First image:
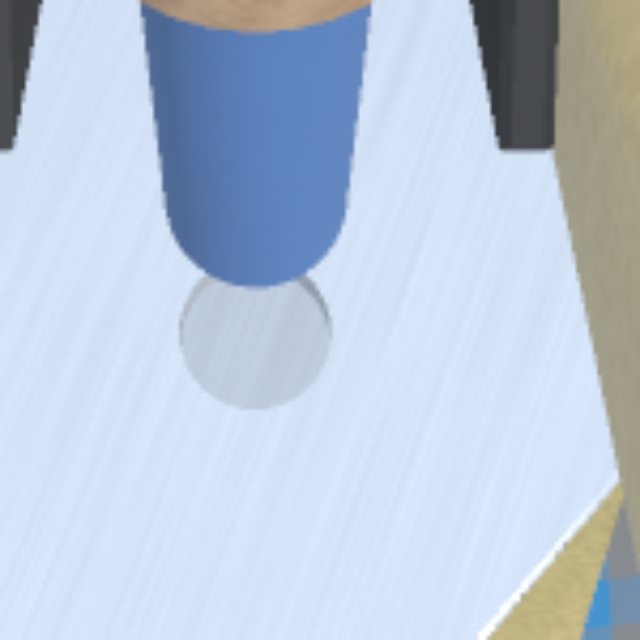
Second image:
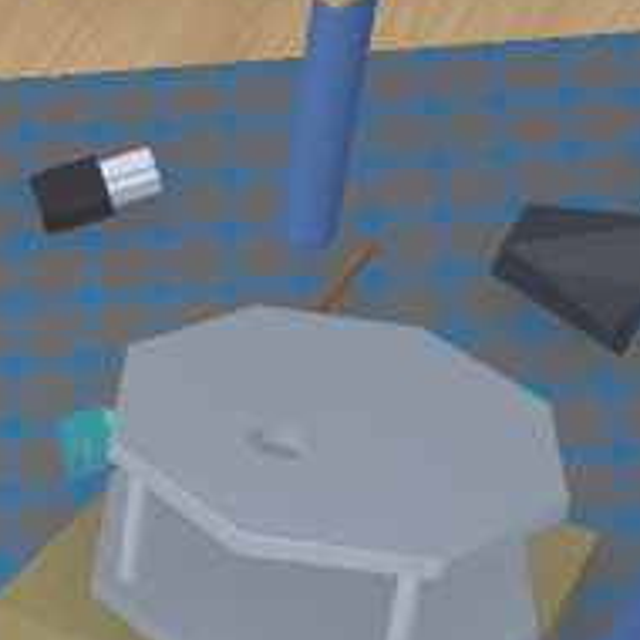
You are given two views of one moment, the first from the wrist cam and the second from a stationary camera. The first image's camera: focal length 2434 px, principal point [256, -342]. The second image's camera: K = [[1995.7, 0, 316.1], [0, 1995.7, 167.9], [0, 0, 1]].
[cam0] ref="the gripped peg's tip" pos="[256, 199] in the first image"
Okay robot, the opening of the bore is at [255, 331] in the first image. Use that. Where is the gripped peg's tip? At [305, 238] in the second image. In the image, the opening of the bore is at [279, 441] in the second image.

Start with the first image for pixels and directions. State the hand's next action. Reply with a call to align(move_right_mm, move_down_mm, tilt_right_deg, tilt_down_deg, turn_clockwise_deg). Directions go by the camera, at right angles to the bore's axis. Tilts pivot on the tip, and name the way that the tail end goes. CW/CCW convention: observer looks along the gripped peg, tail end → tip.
align(-0.1, -1.7, 0, 0, 0)
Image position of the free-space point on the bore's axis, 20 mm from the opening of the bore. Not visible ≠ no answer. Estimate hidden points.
[255, 277]
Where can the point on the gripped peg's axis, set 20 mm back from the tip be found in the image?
[256, 114]
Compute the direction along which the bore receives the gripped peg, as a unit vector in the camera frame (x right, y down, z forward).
[0.00, 0.47, 0.88]
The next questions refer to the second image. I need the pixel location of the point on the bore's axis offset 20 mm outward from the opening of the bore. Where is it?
[292, 362]
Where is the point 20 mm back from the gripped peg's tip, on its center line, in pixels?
[319, 151]
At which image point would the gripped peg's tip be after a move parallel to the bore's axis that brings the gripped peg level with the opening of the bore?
[271, 440]
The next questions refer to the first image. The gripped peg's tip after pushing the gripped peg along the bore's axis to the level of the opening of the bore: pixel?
[256, 351]
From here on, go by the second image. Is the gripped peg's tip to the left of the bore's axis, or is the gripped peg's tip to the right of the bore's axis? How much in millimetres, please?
Left, 1.7 mm
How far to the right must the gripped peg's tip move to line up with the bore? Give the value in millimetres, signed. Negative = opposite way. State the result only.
+1.7
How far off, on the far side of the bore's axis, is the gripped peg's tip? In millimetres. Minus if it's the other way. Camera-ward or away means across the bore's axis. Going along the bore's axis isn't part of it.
-0.1
